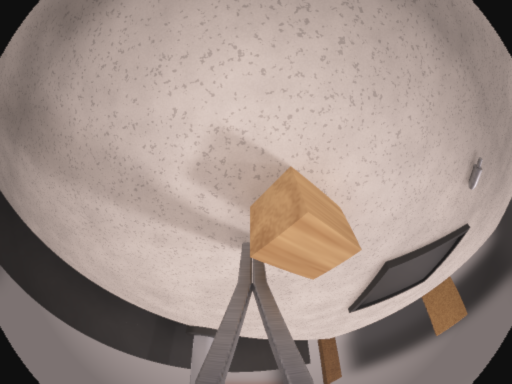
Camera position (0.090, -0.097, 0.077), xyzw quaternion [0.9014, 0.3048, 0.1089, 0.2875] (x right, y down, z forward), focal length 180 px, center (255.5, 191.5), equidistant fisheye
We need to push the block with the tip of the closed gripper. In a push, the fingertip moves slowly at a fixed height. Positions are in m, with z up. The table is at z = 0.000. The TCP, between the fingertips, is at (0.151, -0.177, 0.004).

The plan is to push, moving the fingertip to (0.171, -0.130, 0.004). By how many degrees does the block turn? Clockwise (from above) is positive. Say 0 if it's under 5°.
-49
